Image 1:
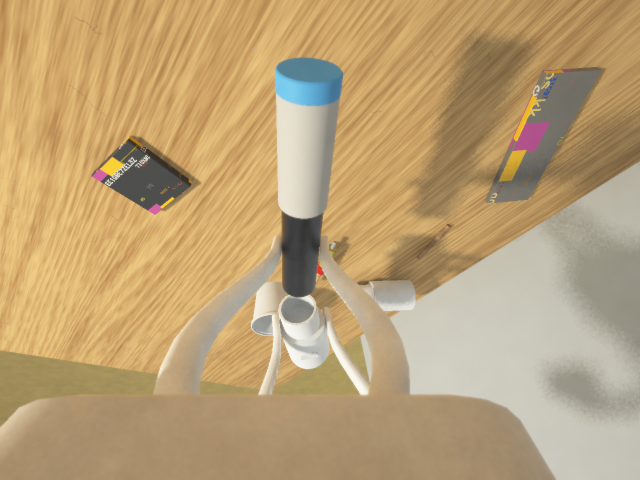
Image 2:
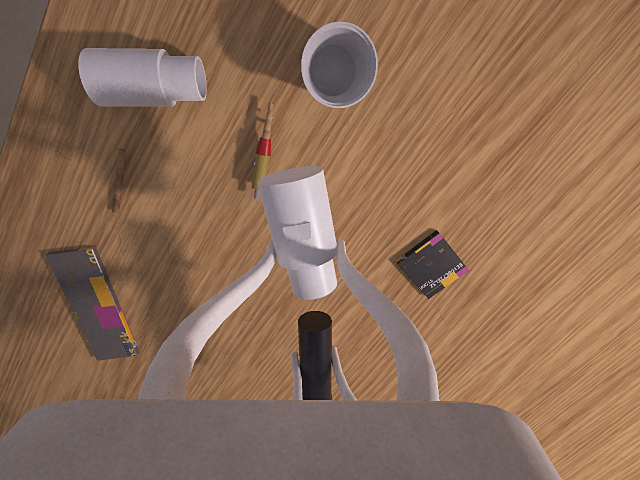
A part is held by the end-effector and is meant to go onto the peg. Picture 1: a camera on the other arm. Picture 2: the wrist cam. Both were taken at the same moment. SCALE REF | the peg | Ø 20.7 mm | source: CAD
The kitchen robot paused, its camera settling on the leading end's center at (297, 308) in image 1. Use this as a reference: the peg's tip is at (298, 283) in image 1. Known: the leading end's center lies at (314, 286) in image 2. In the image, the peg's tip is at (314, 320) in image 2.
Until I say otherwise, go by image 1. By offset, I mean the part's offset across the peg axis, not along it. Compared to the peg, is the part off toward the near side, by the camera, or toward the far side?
Toward the near side, 1.8 mm.
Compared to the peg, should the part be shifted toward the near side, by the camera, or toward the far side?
Toward the far side, 1.8 mm.
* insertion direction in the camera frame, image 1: [0.07, -0.69, -0.72]
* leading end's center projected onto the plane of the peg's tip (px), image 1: (298, 285)
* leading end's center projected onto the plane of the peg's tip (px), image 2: (315, 322)
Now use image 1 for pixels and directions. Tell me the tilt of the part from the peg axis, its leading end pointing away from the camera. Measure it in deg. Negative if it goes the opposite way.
-2
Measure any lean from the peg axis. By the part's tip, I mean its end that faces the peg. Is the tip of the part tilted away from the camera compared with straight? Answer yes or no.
no
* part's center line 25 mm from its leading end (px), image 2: (306, 247)
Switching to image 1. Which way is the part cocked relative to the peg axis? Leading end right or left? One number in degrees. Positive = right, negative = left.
-10
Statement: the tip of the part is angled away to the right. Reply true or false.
false
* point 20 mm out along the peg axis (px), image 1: (298, 301)
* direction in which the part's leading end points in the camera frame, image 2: [0.18, 0.90, 0.39]
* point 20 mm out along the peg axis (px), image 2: (314, 292)
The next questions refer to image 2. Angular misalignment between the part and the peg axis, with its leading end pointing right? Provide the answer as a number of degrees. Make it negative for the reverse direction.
10
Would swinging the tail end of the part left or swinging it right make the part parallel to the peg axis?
right
